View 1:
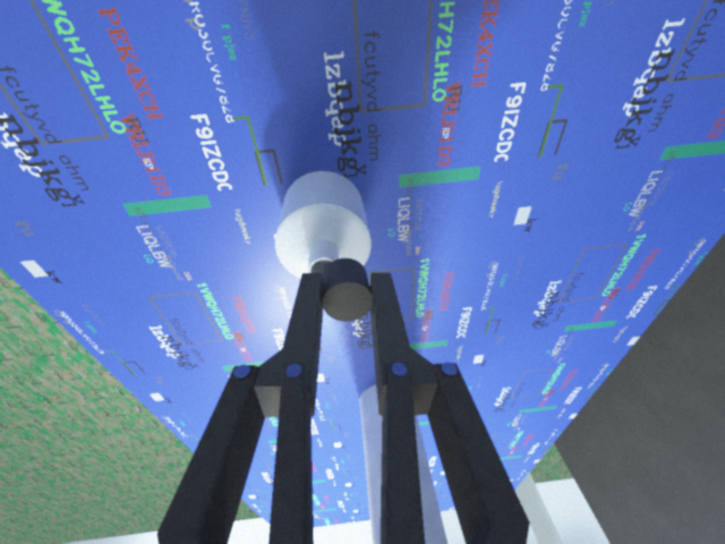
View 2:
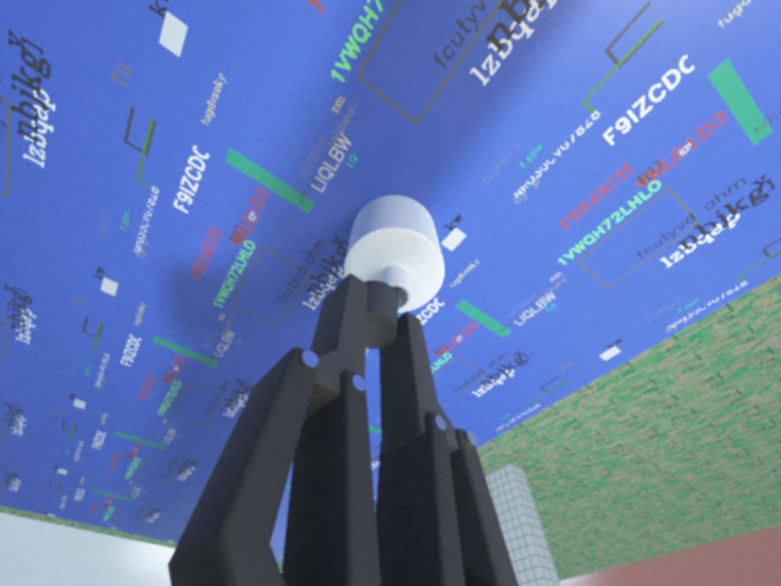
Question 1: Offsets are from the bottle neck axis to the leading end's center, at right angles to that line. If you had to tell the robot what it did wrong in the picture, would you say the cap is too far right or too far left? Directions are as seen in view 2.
I'd say it's too far left.
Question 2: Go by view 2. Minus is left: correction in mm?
9 mm
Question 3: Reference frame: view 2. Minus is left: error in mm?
-9 mm
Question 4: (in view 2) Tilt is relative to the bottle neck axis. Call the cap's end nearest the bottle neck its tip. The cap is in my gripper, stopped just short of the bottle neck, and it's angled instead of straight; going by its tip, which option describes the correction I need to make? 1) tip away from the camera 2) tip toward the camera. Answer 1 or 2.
1
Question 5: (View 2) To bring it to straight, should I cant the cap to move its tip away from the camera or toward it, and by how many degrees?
Tip away from the camera, 3°
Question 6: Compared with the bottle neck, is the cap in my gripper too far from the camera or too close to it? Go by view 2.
It's too close to the camera.
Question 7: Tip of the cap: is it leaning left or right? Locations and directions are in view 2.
Right.
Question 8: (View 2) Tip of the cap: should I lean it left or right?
Left.
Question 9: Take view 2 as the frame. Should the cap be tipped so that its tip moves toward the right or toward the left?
Its tip should move toward the left.
